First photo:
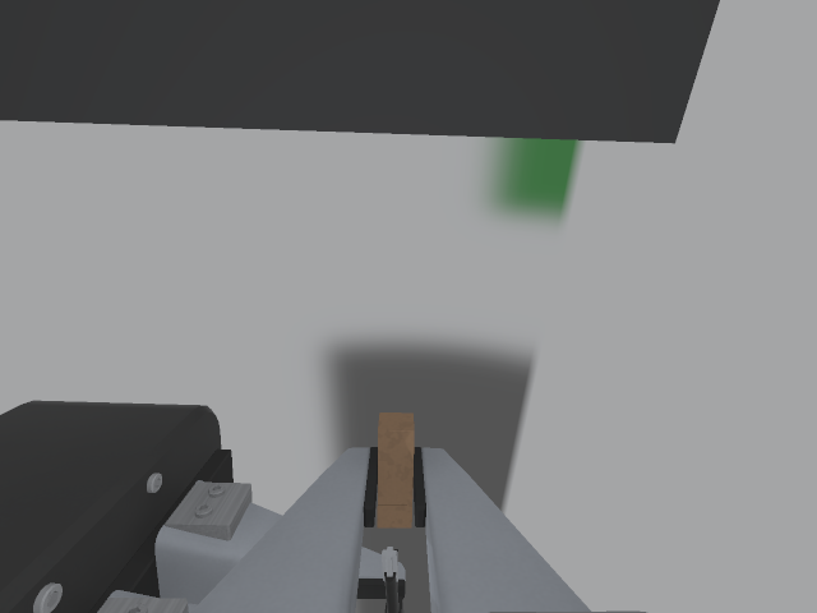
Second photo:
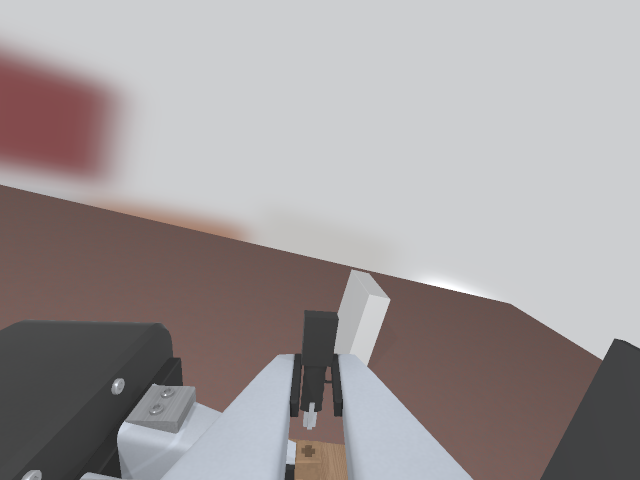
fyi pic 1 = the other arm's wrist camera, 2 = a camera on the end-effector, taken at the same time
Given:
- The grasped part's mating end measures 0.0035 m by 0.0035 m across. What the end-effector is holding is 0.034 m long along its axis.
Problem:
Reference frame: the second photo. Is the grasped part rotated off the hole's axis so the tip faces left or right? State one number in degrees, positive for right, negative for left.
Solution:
-4.2
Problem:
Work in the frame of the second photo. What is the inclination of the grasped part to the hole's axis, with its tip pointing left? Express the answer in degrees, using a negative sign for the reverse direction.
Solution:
4.2
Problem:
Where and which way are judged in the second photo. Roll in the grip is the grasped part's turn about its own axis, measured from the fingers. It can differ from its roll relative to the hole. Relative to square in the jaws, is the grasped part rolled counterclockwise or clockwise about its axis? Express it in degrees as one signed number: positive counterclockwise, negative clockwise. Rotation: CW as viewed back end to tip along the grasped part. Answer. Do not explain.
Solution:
4.6
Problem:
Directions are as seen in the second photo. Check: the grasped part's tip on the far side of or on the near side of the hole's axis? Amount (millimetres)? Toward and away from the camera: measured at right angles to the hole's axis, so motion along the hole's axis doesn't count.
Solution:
1.1 mm to the near side
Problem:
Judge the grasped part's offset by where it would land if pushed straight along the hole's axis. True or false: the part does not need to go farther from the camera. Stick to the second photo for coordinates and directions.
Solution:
False
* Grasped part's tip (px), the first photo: (389, 552)
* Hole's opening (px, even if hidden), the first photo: (394, 516)
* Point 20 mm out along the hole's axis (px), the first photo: (393, 587)
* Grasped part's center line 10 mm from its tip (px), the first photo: (391, 583)
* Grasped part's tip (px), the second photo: (309, 425)
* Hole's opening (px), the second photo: (308, 450)
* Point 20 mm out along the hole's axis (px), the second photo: (309, 392)
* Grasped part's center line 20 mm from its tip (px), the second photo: (316, 361)
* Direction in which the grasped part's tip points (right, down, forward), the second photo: [-0.10, 0.98, 0.16]
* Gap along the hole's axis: 9.9 mm
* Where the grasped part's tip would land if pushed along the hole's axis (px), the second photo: (308, 453)
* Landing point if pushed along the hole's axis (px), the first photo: (389, 516)
